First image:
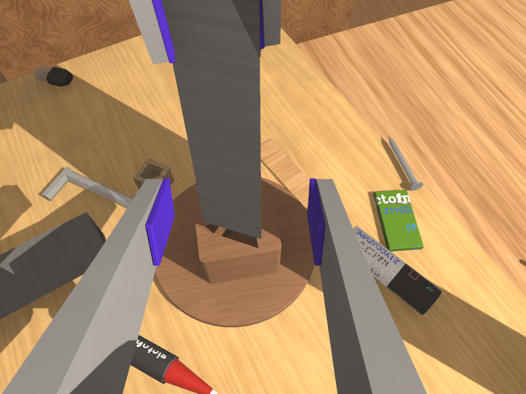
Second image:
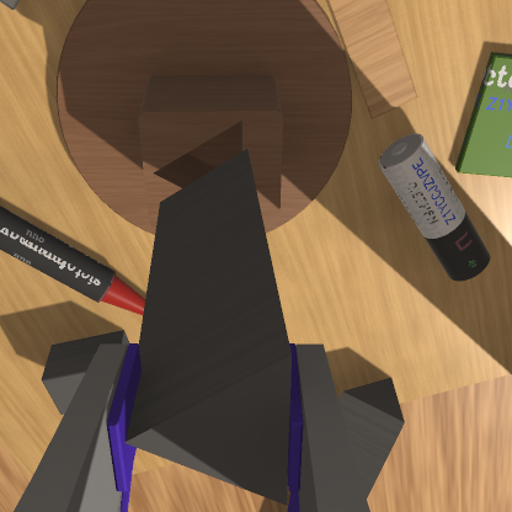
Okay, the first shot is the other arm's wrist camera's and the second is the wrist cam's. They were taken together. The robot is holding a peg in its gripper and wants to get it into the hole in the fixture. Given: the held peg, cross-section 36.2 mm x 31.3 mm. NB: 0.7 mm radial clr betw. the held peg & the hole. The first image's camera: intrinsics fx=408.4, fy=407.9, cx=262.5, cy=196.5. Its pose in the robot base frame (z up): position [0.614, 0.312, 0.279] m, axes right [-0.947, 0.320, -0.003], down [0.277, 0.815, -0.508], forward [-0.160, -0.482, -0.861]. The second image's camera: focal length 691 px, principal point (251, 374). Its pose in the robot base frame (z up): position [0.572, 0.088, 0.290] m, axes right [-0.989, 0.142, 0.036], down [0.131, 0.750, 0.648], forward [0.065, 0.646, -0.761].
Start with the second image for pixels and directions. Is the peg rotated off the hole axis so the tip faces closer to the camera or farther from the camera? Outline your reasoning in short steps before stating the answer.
If it were straight, the peg would be seen about 26° from end-on
It's seen about 19° from end-on
Its tail end leans 26 - 19 = 7° closer to the camera, so its tip points farther from the camera
Answer: Farther
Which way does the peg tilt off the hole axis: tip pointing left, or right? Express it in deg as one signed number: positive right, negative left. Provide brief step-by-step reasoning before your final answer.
Tip at (218, 200)
50 mm back along its center line: (222, 255)
If it were straight, that would be at (218, 276)
The difference has a component of 3.4 px right
At about 3.34 px/mm, that's 3.4 / 3.34 = 1.0 mm
Its tail end leans asin(1.0 / 50) = 1° that way, so its tip points left
Answer: -1
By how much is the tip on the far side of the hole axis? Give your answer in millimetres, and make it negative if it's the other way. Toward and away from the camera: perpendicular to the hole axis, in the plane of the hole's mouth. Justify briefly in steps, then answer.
The second image: tip at (218, 200), hole at (212, 172)
The first image: tip at (238, 216), hole at (236, 223)
Let g be the gap along the axis, d the offset away from the second image's camera, and s the offset to the right in the second image
s ≈ 2.2 mm
In the second image it looks 9.6 mm out along the axis: 0.41 g + 0.91 d - 0.01 s = 9.6
In the first image it looks 3.9 mm out along the axis: 0.45 g - 0.89 d - 0.01 s = 3.9
Solving: g = 15.7 mm, d = 3.5 mm
Answer: 3.5
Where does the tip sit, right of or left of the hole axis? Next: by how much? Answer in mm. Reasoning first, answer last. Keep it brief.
Tip at (218, 200), hole at (212, 172)
Gap along the axis ≈ 15.6 mm
Pushed straight in, it lands at (218, 181)
Its miss has a component of 6.0 px right
Scale that way ≈ 2.69 px/mm
Offset = 6.0 / 2.69 = 2.2 mm
Answer: Right, 2.2 mm
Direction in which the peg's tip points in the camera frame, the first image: [0.00, 0.62, 0.78]
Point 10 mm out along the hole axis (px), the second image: (212, 184)
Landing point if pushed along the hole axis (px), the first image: (240, 228)
